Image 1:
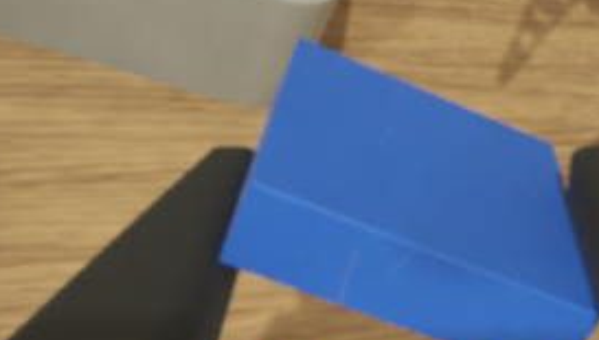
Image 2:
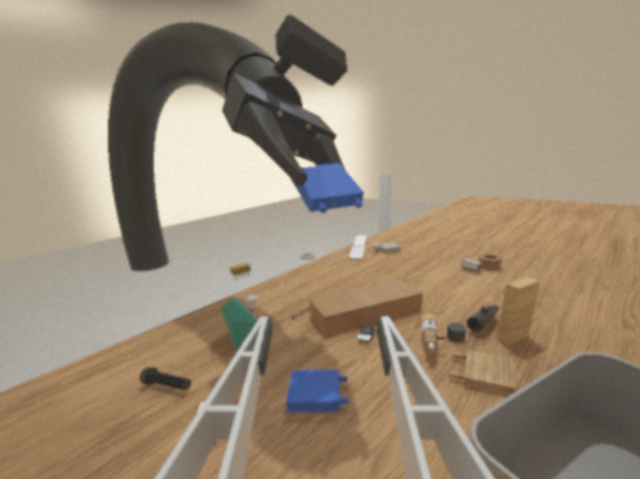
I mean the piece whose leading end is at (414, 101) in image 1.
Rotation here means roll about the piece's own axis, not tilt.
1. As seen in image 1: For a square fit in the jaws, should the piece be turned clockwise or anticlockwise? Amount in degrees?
anticlockwise, 24°
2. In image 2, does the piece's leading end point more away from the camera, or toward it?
toward
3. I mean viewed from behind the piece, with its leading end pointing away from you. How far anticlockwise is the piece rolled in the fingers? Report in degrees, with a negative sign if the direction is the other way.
-24
